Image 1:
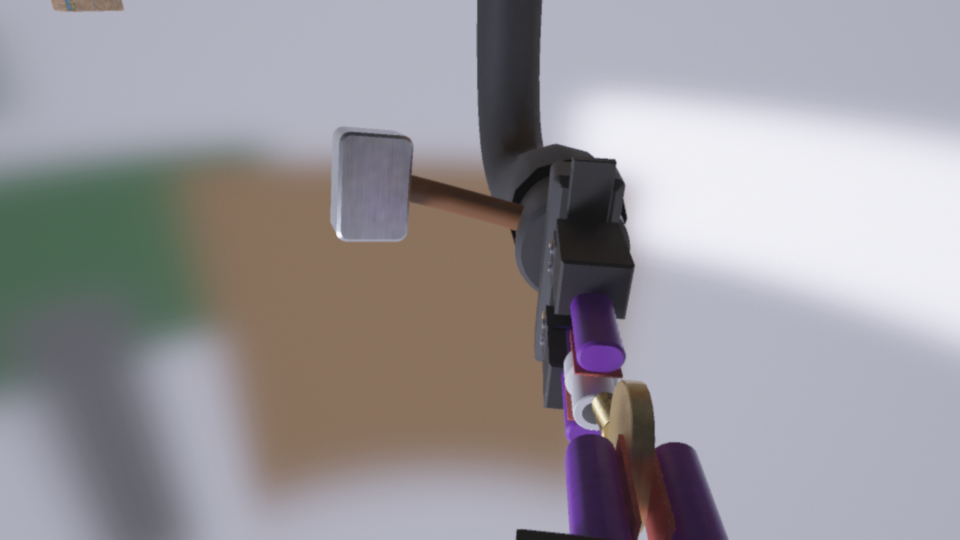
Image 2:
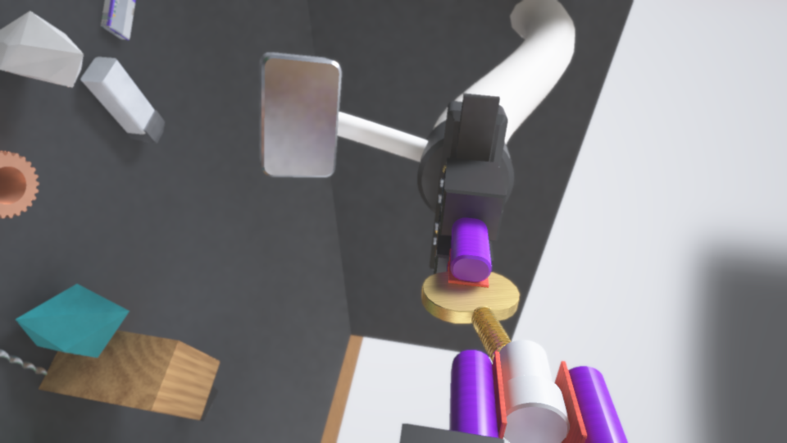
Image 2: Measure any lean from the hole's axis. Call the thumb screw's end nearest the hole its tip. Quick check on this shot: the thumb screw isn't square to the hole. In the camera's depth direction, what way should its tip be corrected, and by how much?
Toward the camera, 5°
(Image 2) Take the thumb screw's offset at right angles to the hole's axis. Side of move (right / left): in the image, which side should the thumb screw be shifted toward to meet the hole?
Right
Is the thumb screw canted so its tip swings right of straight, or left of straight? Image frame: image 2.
Right
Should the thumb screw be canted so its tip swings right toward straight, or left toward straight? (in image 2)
Left
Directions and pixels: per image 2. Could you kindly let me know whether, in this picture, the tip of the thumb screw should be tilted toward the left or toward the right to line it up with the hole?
The tip should be tilted toward the left.
